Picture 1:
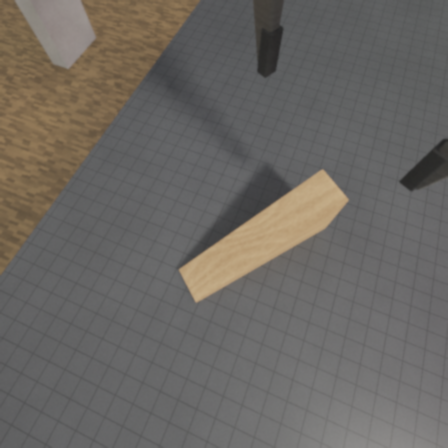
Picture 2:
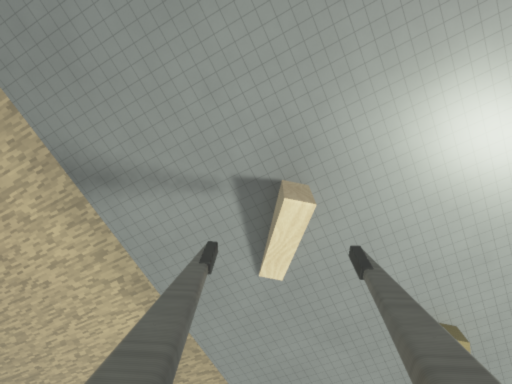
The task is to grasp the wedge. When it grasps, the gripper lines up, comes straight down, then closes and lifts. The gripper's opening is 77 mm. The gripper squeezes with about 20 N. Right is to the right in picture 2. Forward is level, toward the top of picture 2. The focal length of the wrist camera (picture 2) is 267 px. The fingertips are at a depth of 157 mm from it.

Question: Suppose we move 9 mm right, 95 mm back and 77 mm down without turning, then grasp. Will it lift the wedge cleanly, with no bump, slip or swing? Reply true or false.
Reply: false

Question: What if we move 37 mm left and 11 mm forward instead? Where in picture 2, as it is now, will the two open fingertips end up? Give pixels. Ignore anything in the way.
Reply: (154, 229) and (285, 233)

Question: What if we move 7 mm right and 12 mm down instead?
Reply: (231, 236) and (354, 240)

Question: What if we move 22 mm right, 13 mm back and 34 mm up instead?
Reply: (251, 307) and (410, 314)

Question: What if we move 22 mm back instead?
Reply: (220, 277) and (344, 281)

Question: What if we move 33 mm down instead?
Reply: (226, 221) and (335, 224)

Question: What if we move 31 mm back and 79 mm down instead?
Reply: (235, 228) and (320, 230)

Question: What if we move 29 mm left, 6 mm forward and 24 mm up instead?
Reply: (153, 261) and (305, 266)

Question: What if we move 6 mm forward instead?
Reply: (217, 237) and (350, 241)
